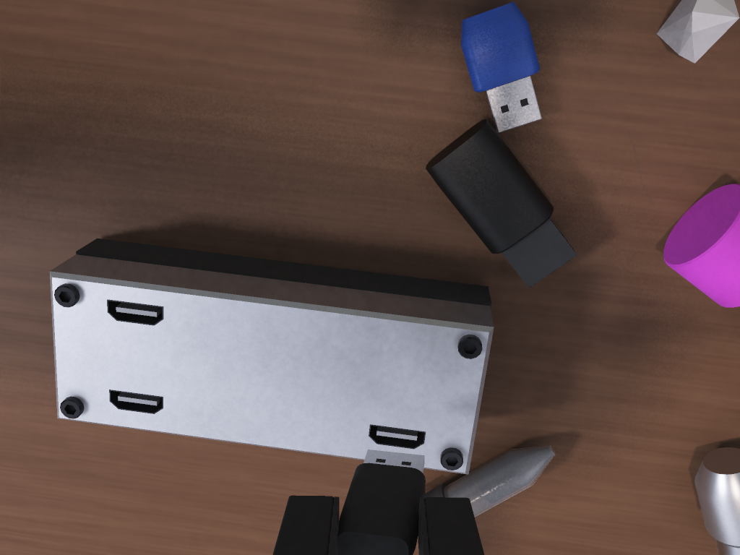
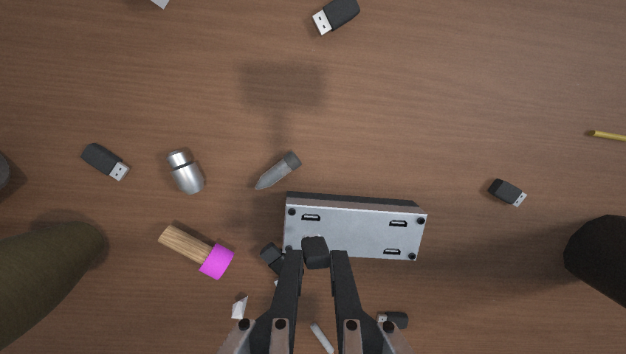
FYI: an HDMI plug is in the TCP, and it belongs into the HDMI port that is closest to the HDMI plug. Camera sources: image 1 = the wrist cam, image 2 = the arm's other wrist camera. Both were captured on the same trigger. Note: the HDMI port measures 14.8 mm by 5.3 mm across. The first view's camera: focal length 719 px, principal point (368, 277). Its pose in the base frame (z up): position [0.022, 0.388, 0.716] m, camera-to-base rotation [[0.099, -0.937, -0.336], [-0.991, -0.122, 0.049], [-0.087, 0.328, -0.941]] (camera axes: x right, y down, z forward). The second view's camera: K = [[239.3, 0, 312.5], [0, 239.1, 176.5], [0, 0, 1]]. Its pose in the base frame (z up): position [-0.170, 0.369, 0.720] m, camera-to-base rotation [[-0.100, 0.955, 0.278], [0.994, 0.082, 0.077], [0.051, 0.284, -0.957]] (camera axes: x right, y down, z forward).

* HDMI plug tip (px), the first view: (396, 459)
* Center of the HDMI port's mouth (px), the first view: (396, 437)
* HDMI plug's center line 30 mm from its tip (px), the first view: (374, 544)
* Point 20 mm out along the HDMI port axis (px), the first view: (392, 480)
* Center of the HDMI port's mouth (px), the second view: (311, 217)
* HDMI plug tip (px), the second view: (311, 236)
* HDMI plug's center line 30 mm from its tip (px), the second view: (317, 260)
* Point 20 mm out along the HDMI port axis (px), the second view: (312, 229)
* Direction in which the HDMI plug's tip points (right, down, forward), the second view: [-0.15, -0.25, 0.96]
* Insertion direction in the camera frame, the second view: [-0.05, -0.28, 0.96]
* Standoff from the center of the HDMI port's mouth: 19.7 mm
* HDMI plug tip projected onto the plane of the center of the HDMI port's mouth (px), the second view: (310, 223)
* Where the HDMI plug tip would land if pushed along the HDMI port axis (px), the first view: (399, 418)

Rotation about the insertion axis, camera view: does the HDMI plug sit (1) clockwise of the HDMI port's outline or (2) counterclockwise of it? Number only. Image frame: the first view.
2

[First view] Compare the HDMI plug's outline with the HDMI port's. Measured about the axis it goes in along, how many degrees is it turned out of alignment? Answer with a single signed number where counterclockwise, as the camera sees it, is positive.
+6 degrees

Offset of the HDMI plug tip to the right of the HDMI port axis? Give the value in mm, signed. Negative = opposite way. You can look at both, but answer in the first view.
0.4

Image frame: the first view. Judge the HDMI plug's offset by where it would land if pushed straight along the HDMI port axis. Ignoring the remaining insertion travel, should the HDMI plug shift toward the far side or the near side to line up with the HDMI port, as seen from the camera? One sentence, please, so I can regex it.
It should shift toward the far side.

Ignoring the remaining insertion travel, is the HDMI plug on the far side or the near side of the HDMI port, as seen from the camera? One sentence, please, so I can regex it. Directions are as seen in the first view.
It is on the near side.

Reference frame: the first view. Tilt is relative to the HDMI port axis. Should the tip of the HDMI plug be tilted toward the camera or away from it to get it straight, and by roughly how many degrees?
Away from the camera, 2°

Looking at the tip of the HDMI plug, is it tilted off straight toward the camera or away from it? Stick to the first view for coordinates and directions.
Toward

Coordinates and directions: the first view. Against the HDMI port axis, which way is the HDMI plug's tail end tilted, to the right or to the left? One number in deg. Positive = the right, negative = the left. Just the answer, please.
-5
